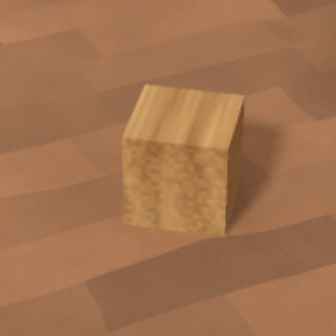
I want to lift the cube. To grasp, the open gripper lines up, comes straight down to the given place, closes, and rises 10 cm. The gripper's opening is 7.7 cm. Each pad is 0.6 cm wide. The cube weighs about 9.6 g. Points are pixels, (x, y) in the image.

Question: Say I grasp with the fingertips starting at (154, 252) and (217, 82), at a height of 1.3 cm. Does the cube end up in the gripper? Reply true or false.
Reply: true
